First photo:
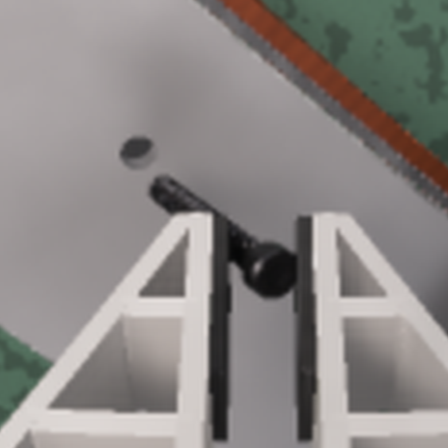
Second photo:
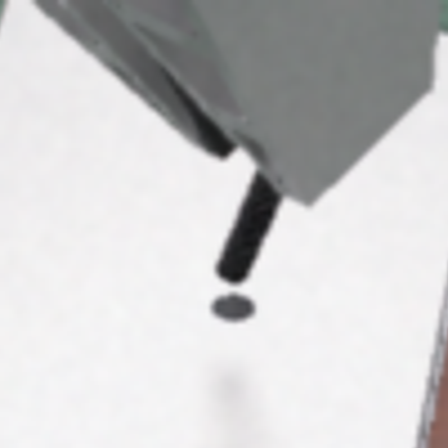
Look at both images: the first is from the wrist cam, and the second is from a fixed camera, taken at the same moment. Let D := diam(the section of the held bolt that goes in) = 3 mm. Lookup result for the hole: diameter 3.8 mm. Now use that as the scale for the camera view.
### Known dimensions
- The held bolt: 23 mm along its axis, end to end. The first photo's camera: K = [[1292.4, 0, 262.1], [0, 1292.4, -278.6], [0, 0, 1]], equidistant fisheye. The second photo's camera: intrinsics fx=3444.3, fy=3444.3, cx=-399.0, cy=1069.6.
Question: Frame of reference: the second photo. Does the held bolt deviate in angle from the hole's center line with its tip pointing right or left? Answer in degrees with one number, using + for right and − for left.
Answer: -13
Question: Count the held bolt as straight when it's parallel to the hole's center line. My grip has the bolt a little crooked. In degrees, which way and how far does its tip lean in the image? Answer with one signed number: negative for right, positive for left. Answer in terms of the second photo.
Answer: 13°
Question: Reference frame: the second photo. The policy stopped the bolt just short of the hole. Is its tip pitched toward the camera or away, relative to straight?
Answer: Its tip is pitched away from the camera.
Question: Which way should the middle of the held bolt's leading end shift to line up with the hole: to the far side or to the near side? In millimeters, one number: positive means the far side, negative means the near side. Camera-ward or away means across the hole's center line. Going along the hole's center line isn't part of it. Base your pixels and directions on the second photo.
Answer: 2.2
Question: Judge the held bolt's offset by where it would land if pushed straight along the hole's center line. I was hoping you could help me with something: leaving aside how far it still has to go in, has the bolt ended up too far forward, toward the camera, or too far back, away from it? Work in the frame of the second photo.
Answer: forward
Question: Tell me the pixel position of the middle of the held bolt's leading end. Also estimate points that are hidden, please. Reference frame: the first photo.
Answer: (161, 188)
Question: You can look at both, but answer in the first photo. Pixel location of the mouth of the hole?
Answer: (138, 153)
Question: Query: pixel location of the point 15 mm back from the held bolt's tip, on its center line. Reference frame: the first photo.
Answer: (231, 241)
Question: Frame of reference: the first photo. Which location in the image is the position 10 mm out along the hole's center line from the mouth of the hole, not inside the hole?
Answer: (152, 195)
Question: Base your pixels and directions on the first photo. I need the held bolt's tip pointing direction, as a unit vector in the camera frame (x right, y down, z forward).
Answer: [-0.48, 0.00, 0.88]
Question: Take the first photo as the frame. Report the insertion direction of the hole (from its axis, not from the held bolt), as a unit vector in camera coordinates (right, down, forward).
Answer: [-0.22, -0.09, 0.97]
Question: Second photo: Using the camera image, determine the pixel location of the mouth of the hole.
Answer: (233, 307)
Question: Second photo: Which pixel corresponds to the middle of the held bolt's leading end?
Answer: (231, 272)
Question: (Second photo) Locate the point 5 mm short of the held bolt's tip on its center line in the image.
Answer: (250, 227)
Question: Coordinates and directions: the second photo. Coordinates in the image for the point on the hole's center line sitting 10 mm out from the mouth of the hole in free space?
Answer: (242, 200)
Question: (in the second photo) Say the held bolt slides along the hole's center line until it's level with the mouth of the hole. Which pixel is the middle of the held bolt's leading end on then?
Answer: (227, 326)
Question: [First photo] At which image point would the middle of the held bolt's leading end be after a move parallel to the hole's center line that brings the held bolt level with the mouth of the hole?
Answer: (153, 167)
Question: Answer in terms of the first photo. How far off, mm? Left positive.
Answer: -1.0 mm
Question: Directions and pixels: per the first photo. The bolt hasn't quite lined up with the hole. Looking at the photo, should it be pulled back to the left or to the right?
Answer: It should be pulled back to the left.
